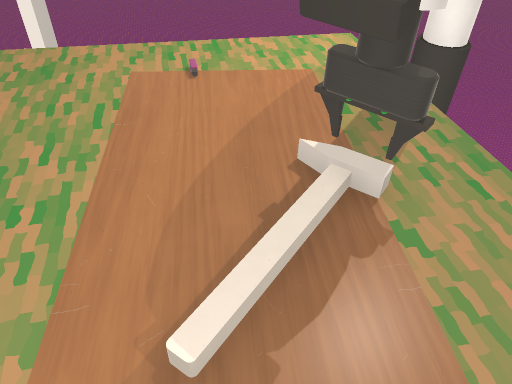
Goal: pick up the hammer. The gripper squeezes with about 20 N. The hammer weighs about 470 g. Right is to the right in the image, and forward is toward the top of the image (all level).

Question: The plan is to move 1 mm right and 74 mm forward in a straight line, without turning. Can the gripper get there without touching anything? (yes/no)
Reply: yes
